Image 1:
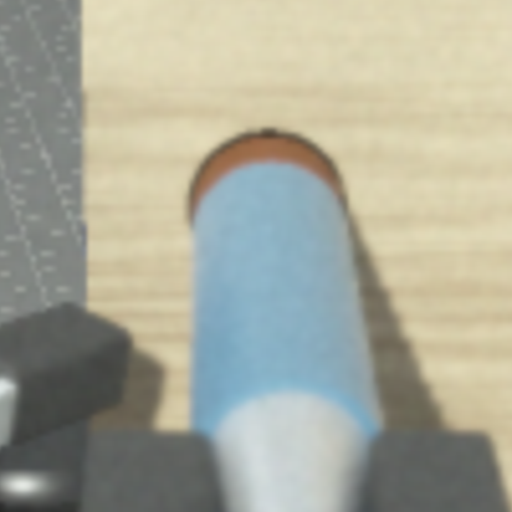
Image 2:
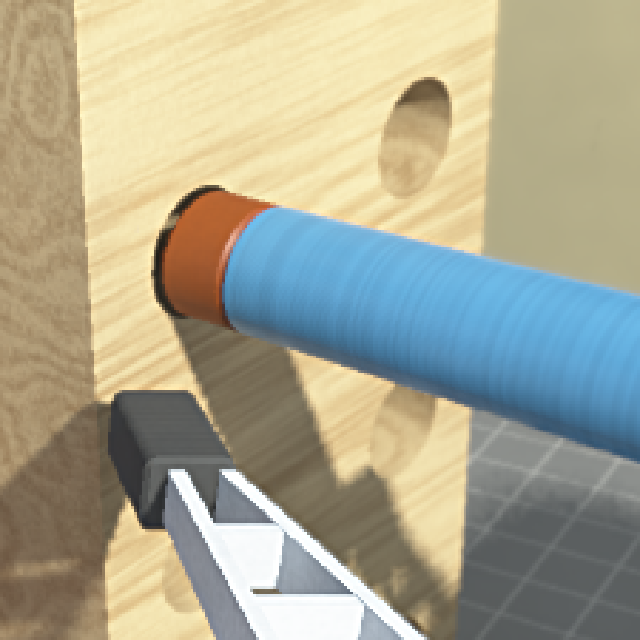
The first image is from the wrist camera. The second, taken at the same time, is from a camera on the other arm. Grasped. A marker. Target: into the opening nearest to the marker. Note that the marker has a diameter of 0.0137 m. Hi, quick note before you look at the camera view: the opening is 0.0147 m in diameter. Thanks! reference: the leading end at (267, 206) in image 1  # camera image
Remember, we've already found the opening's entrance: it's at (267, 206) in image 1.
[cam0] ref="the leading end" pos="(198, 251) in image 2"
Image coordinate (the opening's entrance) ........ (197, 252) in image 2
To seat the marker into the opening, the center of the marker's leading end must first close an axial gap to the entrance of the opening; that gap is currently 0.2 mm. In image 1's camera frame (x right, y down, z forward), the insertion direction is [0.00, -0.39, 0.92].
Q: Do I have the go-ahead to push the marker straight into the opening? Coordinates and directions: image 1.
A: Yes. It's lined up and straight, so push it straight in.
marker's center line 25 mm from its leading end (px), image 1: (275, 301)
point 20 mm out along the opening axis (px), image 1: (273, 281)
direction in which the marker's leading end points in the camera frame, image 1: [0.00, -0.39, 0.92]
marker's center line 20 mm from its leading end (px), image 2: (361, 298)
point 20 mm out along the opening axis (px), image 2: (359, 300)
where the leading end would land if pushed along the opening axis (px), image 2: (197, 251)
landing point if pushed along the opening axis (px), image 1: (267, 206)
